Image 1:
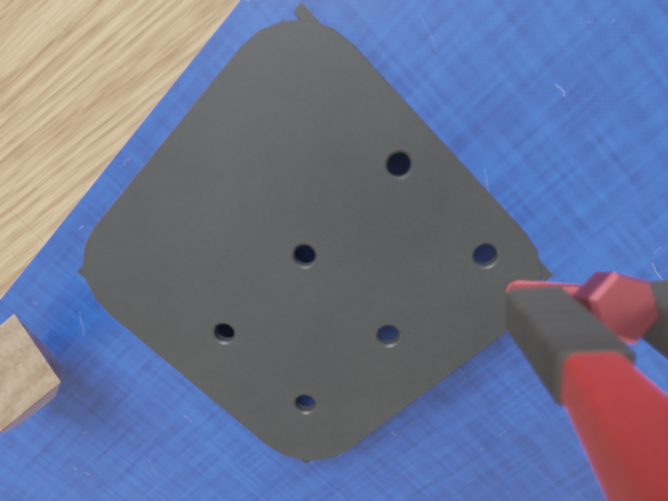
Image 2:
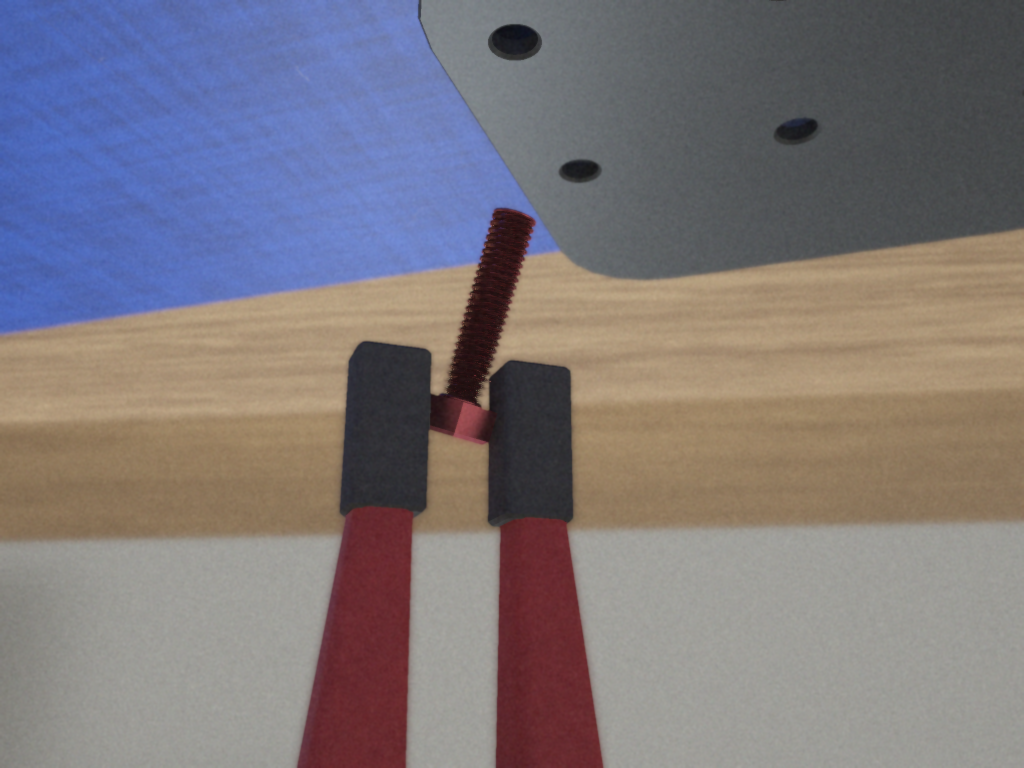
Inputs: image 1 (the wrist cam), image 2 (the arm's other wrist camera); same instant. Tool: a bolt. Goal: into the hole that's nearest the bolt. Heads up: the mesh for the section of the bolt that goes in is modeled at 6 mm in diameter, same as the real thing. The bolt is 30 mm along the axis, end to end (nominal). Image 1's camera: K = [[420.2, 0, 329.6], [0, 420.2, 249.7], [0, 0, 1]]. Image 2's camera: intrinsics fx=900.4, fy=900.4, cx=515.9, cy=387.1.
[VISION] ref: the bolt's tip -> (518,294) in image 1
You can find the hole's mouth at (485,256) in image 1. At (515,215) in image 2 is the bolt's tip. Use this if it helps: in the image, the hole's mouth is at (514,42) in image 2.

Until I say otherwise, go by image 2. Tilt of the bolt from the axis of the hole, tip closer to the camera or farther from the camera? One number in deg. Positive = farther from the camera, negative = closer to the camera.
-14

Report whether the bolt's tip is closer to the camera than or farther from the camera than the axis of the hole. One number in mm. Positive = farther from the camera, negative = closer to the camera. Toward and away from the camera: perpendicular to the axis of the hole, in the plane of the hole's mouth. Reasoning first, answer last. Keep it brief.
Image 2: tip at (515,215), hole at (514,42)
Image 1: tip at (518,294), hole at (485,256)
Let g be the gap along the axis, d the offset away from image 2's camera, and s the offset to the right in image 2
s ≈ 0.1 mm
In image 2 it looks 20.8 mm out along the axis: 0.77 g + 0.63 d = 20.8
In image 1 it looks 10.3 mm out along the axis: 0.41 g - 0.88 d - 0.26 s = 10.3
Solving: g = 26.5 mm, d = 0.6 mm
Final answer: +0.6

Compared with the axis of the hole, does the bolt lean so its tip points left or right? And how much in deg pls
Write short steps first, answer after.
Tip at (515,215)
20 mm back along its center line: (471,363)
If it were straight, that would be at (515,361)
The difference has a component of 44.9 px left
At about 8.02 px/mm, that's 44.9 / 8.02 = 5.6 mm
Its back end leans asin(5.6 / 20) = 16° that way, so its tip points right
Final answer: right, 16°
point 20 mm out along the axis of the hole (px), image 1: (510,284)
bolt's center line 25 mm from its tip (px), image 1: (604,305)
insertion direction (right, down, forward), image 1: [0.08, -0.31, 0.95]
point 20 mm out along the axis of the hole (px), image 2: (514,169)
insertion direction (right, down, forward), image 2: [0.00, -0.95, 0.32]
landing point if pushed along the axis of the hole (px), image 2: (515,45)
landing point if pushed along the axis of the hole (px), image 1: (484,254)
